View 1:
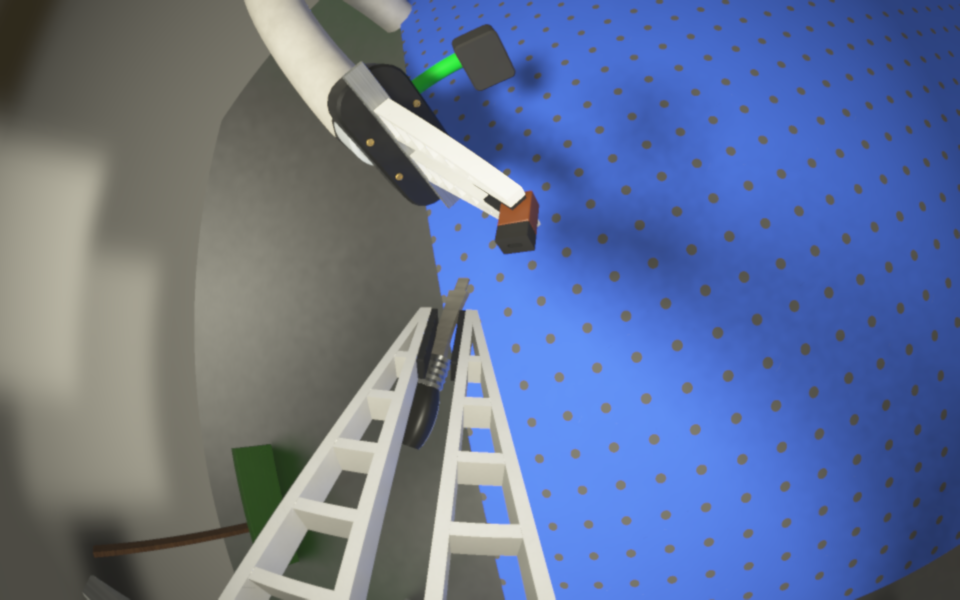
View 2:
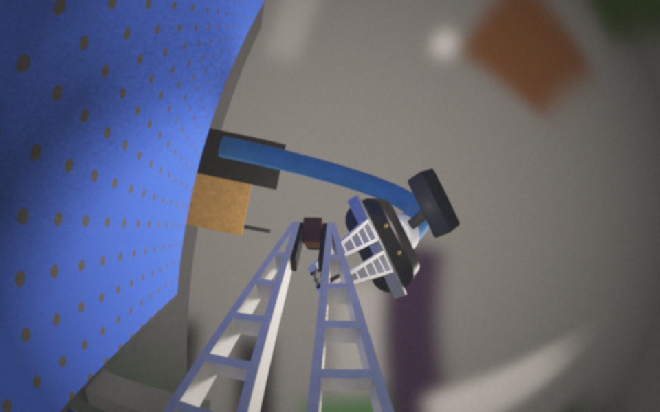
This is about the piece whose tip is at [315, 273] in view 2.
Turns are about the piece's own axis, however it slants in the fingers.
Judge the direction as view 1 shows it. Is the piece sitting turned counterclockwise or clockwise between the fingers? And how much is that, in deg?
Counterclockwise, 26°

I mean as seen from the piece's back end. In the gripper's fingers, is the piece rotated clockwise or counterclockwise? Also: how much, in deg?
Counterclockwise, 26°

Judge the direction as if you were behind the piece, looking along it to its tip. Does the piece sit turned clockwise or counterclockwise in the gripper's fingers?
Counterclockwise

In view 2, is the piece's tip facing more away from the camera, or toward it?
Toward

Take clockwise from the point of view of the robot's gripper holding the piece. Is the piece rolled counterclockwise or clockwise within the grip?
Counterclockwise
